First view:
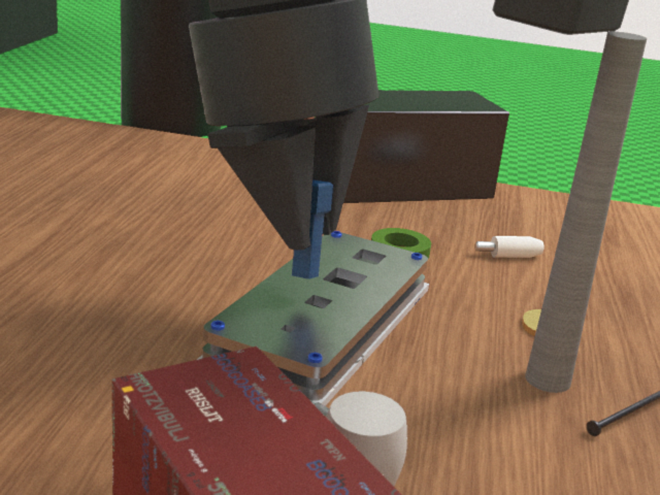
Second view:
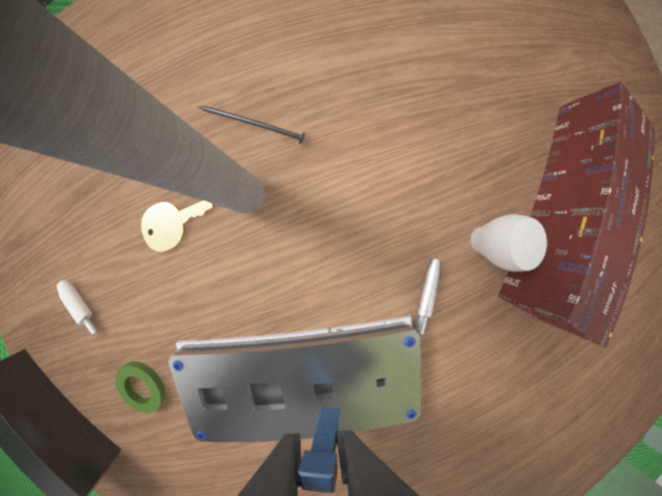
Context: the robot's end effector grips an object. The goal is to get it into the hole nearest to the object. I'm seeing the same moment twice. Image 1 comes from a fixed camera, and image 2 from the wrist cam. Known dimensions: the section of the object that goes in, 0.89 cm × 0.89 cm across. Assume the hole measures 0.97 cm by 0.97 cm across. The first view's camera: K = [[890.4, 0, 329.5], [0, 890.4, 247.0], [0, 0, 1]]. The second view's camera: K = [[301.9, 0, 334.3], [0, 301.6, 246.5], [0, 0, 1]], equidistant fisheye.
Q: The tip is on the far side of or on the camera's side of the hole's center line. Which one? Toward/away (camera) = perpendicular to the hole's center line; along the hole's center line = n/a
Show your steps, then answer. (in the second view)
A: The second view: tip at (330, 414), hole at (323, 391)
The first view: tip at (305, 275), hole at (318, 301)
Let g be the gap along the axis, d the offset away from the second view's camera, and s the offset to the right in the second view
s ≈ 2.0 mm
In the second view it looks 11.6 mm out along the axis: 0.52 g + 0.85 d - 0.01 s = 11.6
In the first view it looks 10.5 mm out along the axis: 0.89 g + 0.19 d - 0.42 s = 10.5
Solving: g = 11.3 mm, d = 6.8 mm
Answer: Far side
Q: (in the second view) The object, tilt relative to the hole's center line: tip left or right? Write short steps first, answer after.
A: Tip at (330, 414)
30 mm back along its center line: (321, 462)
If it were straight, that would be at (337, 457)
The difference has a component of 16.8 px left
At about 2.62 px/mm, that's 16.8 / 2.62 = 6.4 mm
Its rear end leans asin(6.4 / 30) = 12° that way, so its tip points right
Answer: Right
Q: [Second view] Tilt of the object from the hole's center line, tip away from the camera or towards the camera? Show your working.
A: Tip at (330, 414)
30 mm back along its center line: (321, 462)
If it were straight, that would be at (337, 457)
The difference has a component of 5.5 px away from the camera
At about 1.72 px/mm, that's 5.5 / 1.72 = 3.2 mm
Its rear end leans asin(3.2 / 30) = 6° that way, so its tip points towards the camera
Answer: Towards
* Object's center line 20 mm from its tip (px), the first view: (309, 230)
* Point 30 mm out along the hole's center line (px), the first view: (324, 239)
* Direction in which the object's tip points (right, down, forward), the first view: [-0.09, 0.98, 0.18]
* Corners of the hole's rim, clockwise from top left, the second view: (312, 384), (332, 381), (334, 398), (315, 400)
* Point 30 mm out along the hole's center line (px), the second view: (328, 428)
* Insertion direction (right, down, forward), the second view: [-0.09, -0.07, 0.99]
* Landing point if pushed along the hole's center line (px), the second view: (329, 401)
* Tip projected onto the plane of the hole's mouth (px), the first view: (302, 299)
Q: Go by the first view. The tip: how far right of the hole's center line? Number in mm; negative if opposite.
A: -6.9
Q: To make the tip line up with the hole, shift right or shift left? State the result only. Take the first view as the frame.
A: Right
